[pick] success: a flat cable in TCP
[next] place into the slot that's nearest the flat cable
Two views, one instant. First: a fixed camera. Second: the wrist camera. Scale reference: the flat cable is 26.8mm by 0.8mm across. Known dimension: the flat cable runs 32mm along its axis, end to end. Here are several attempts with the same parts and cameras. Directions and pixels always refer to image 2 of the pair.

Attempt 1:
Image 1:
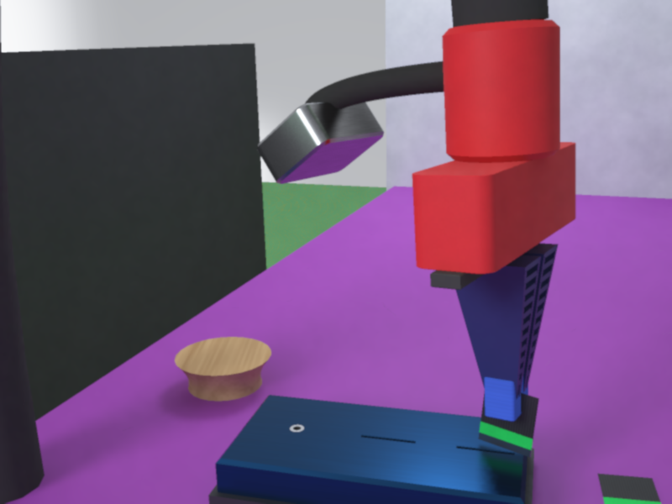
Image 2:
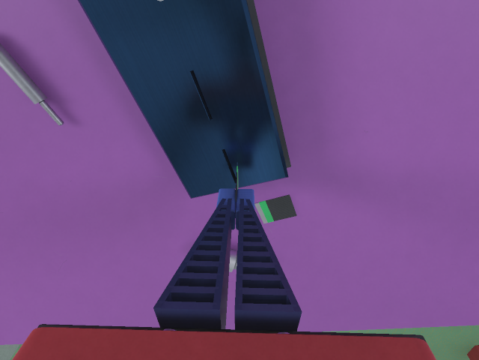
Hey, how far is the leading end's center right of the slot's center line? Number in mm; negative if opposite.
6
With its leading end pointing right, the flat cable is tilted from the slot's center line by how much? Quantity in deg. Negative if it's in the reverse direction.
-1
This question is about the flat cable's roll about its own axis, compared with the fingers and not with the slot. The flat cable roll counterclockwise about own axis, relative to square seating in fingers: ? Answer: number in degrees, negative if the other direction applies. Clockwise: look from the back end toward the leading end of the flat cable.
0
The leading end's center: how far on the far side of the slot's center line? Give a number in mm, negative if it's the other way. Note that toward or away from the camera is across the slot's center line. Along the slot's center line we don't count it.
7
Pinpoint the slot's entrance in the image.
(230, 167)

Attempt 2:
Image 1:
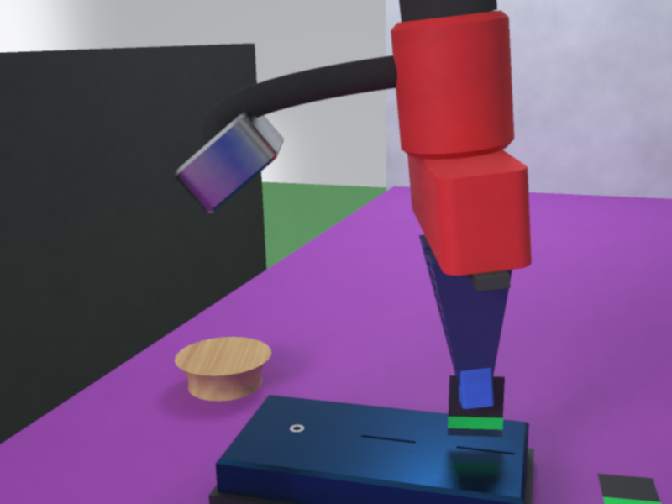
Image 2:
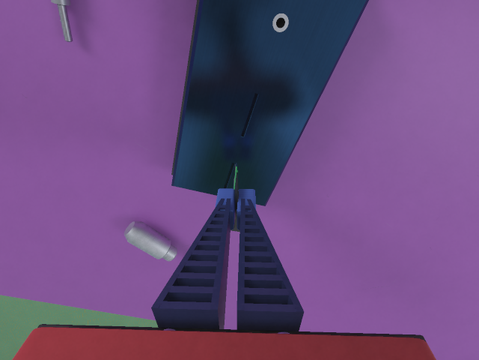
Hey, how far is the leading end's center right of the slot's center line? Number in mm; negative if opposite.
4
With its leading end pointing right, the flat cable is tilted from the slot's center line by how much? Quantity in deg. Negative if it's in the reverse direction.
-3
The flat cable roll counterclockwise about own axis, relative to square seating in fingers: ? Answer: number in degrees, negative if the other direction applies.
-5
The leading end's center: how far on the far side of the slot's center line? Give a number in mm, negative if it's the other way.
-5
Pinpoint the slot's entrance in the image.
(228, 178)

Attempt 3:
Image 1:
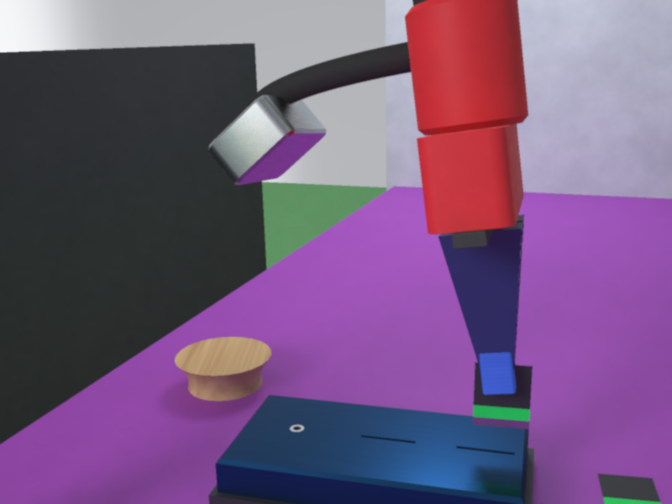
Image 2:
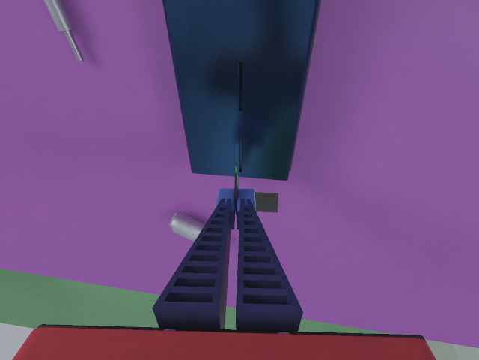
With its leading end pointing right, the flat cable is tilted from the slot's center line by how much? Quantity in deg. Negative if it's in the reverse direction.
-5
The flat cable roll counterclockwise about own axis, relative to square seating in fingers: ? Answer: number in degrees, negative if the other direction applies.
4
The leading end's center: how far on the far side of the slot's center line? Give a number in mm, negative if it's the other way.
7
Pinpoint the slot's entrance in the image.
(240, 157)

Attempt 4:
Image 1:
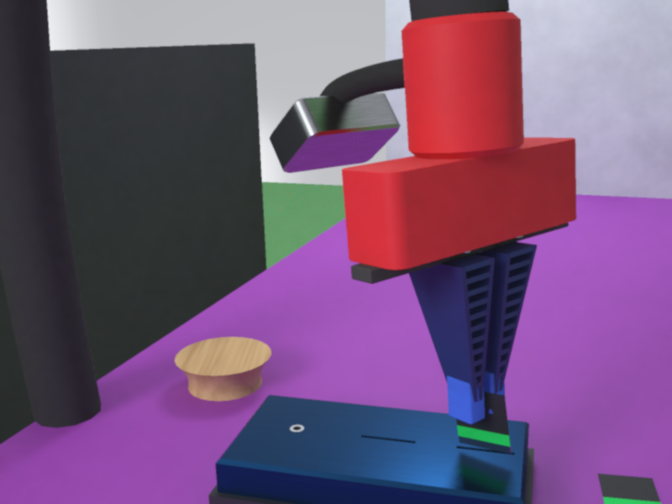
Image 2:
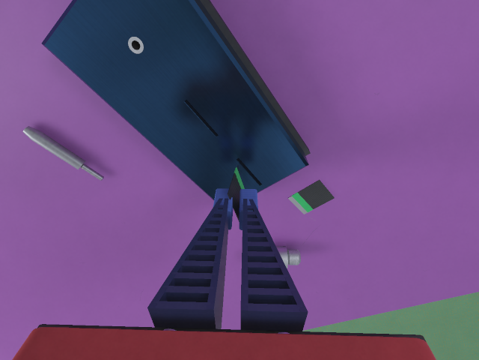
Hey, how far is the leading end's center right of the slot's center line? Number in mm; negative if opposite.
-5
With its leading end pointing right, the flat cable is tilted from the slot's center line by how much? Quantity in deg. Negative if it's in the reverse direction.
9
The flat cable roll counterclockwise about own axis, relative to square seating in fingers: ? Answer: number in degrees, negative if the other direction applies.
18
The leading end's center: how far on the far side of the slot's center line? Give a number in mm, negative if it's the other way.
3
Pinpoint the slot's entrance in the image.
(249, 172)
